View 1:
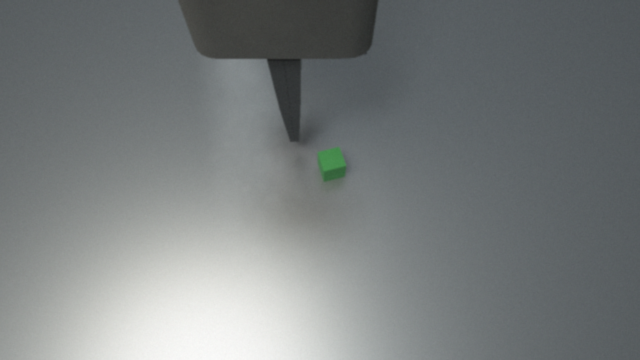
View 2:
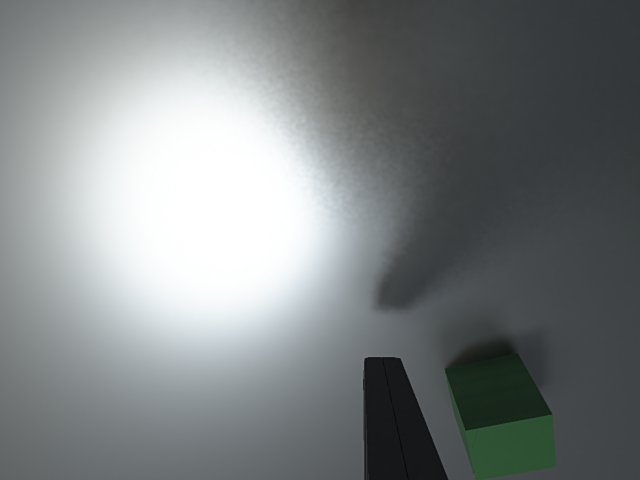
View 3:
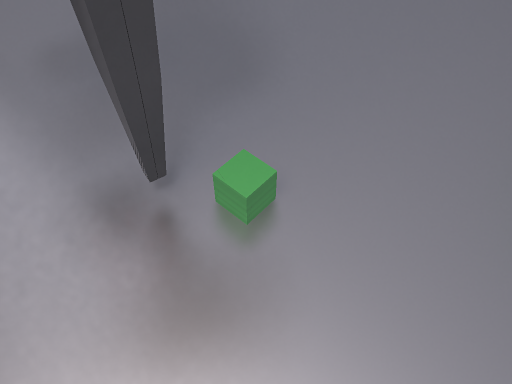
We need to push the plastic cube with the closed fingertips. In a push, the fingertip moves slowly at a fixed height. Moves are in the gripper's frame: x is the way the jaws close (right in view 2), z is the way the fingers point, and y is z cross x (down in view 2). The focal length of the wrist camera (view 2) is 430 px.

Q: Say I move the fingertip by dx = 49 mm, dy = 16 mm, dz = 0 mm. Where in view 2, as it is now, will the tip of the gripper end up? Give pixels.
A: (568, 409)

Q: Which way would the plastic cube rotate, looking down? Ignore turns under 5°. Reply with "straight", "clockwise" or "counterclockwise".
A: clockwise

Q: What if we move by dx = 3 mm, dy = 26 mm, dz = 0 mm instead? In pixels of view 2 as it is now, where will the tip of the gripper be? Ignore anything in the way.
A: (386, 437)

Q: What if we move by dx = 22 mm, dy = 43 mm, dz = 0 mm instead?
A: (450, 474)

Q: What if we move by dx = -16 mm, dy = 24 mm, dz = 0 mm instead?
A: (316, 431)
